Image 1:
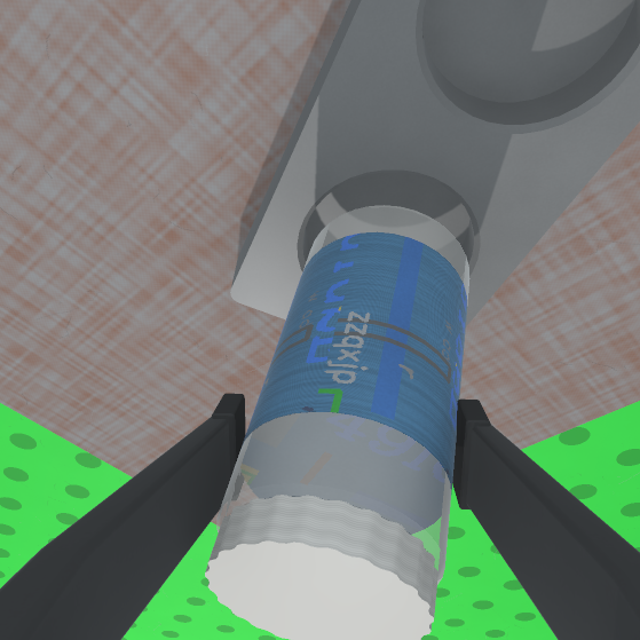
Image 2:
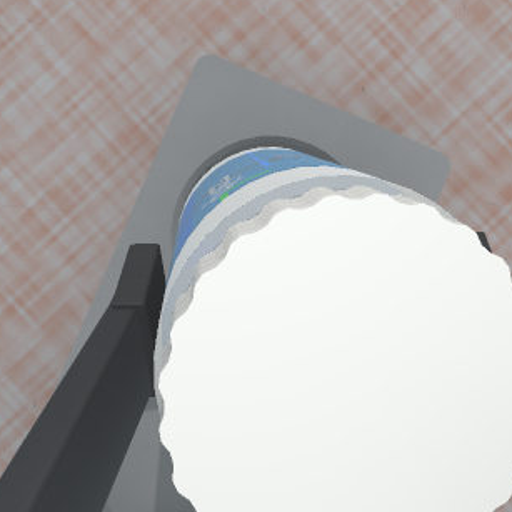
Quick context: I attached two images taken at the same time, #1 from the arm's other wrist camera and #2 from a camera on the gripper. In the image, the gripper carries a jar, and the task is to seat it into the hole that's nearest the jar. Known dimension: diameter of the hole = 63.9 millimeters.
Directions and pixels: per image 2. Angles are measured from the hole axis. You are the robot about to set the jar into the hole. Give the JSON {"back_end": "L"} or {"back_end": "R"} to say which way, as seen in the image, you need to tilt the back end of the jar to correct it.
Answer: {"back_end": "L"}
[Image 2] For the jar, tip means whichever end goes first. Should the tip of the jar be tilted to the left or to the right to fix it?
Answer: The tip should be tilted to the right.
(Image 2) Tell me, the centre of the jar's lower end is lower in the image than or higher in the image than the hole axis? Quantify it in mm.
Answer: higher, 1.3 mm
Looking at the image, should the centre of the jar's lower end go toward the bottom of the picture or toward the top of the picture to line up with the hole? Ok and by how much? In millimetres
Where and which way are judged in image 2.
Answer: down, 1.3 mm
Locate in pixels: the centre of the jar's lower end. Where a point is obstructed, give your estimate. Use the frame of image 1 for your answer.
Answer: (387, 272)
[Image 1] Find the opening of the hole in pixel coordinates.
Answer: (387, 251)
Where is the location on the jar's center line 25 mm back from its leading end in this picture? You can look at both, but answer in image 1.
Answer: (377, 317)
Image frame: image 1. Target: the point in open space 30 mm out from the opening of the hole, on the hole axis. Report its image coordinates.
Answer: (388, 304)
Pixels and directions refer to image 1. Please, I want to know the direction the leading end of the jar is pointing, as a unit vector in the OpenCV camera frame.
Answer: [0.22, -0.72, 0.65]
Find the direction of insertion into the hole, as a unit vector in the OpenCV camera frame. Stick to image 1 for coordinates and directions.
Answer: [0.07, -0.74, 0.67]
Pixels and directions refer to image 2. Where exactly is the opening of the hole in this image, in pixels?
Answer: (270, 235)
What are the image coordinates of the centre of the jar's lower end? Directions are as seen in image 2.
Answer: (269, 236)
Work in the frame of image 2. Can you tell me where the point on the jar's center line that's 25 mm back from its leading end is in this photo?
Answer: (277, 251)
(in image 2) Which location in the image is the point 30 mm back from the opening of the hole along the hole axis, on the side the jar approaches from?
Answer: (266, 252)
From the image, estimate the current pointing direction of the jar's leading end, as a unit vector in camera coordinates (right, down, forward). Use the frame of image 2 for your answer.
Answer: [-0.16, 0.02, 0.99]
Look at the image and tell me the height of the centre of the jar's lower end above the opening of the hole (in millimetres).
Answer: 10.7 mm
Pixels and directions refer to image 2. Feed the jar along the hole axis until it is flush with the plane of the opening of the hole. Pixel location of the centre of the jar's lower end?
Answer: (270, 231)
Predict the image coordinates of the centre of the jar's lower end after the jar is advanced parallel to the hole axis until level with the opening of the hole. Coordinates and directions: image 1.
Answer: (387, 254)
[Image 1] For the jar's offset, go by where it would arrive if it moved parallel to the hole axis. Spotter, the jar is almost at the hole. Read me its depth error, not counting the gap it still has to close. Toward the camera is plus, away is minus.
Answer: -1.3 mm
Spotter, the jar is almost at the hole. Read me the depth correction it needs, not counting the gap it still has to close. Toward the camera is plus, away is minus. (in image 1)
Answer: +1.3 mm
